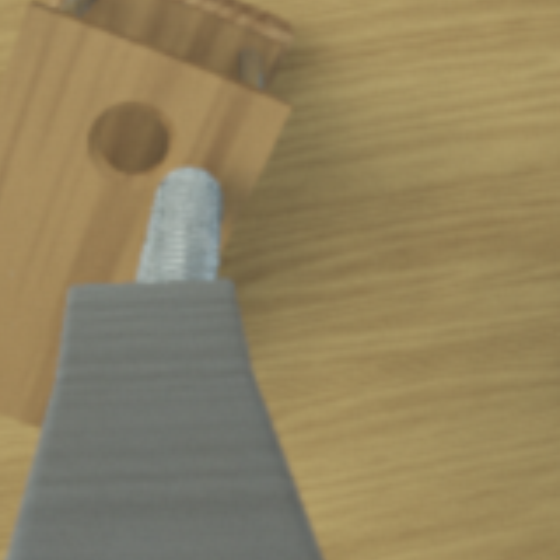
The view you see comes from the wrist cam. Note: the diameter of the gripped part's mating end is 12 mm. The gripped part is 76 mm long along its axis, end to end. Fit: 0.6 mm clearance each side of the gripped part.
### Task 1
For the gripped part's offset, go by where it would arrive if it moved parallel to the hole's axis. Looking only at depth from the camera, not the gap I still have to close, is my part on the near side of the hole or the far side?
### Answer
It's on the far side.
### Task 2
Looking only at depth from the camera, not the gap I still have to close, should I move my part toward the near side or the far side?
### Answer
Toward the near side.
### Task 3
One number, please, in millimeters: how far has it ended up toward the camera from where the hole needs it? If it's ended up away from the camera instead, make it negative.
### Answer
-4.1 mm
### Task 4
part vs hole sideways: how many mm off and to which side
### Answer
11.8 mm, right
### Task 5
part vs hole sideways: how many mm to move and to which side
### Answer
11.8 mm, left
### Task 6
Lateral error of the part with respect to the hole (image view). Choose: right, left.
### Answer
Right
